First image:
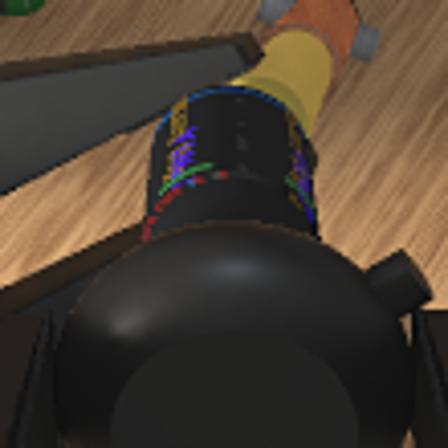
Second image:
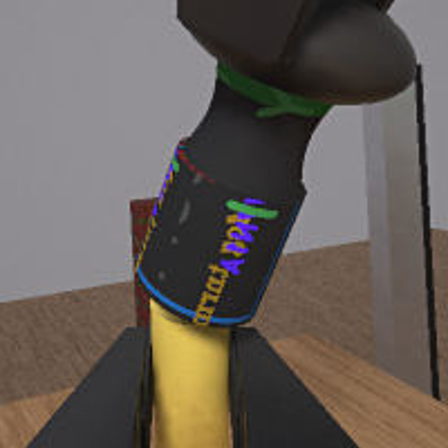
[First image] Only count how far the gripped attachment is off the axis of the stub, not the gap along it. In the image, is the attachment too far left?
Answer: Yes
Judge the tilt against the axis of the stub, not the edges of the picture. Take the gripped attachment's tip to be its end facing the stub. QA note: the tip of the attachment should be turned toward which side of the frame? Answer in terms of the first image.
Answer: Right
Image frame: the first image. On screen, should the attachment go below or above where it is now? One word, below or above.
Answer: above
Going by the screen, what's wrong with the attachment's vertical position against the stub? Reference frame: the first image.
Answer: It's low
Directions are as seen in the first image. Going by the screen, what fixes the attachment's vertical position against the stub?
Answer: Bring it higher
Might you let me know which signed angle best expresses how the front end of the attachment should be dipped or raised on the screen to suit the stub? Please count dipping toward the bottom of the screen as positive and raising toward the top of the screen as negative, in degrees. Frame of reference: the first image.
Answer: +17°
